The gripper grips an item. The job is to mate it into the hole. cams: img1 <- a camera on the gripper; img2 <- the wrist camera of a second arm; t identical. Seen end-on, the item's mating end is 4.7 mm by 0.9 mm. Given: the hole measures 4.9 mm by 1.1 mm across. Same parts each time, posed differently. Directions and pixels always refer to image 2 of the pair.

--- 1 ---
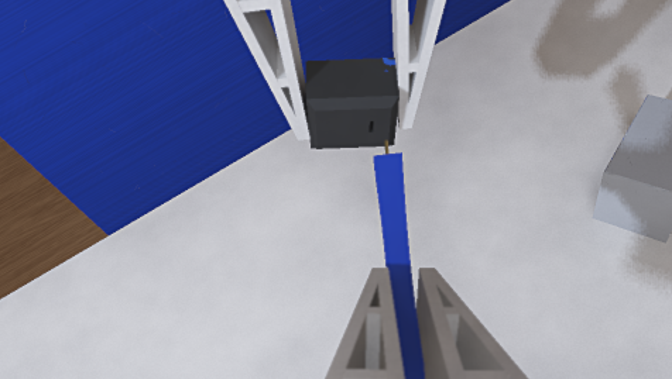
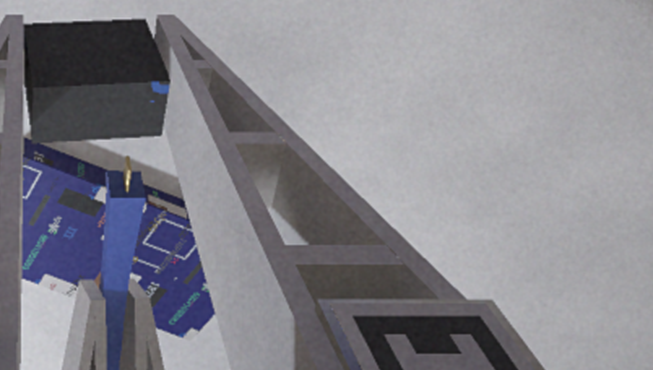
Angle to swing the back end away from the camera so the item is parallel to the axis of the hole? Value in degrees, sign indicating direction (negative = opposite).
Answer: 3
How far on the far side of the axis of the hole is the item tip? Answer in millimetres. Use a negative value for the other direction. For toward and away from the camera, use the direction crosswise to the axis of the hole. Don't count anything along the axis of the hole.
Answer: -3.1
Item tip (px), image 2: (128, 162)
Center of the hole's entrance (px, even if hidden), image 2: (113, 113)

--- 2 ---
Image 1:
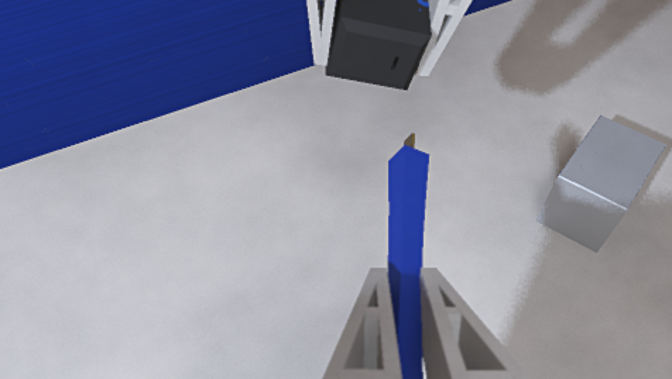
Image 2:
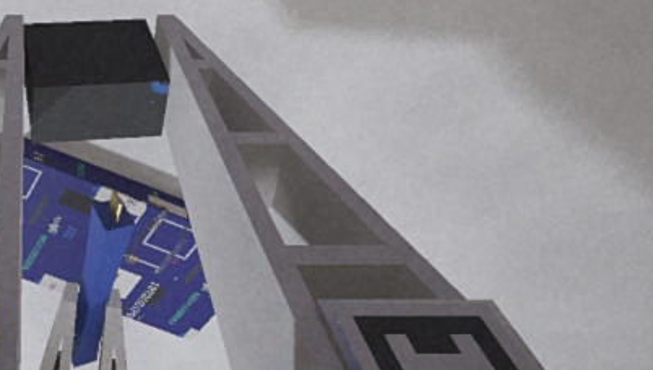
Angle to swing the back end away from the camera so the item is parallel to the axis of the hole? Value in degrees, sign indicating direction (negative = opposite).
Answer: -2
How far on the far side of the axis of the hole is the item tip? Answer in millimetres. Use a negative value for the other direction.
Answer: 0.8
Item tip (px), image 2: (117, 197)
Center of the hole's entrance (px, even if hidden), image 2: (113, 113)
